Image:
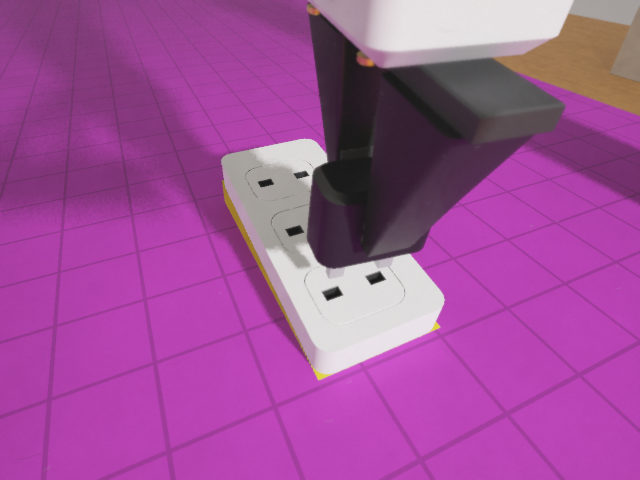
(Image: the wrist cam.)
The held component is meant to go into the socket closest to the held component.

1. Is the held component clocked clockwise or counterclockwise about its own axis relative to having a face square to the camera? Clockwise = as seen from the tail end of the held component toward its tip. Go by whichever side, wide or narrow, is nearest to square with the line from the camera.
counterclockwise
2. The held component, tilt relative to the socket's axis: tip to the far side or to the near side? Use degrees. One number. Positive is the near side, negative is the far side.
1.4
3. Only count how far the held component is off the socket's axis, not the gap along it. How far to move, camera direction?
2 mm away from the camera.
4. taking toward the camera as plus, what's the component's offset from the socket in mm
+2 mm
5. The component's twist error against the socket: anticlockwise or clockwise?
The twist error is clockwise.
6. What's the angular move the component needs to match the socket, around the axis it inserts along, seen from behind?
6.2 degrees counterclockwise
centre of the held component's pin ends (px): [358, 269]
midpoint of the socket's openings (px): [354, 285]
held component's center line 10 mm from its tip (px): [362, 253]
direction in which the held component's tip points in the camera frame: [-0.09, 0.71, 0.70]
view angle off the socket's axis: 38.8°
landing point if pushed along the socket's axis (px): [355, 289]
